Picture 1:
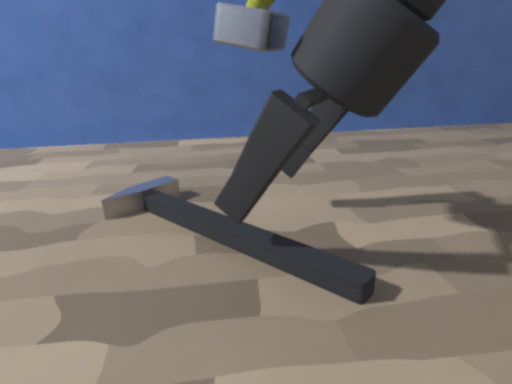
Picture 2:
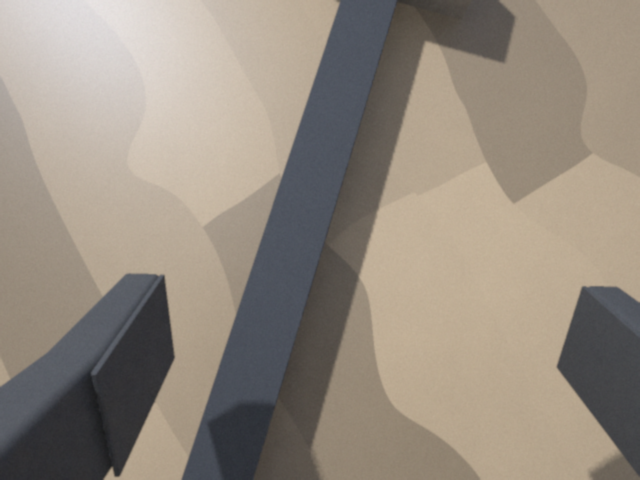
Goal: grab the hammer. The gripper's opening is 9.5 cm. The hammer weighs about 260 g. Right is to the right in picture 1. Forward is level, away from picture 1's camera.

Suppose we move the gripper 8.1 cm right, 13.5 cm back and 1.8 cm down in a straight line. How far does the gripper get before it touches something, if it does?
All the way
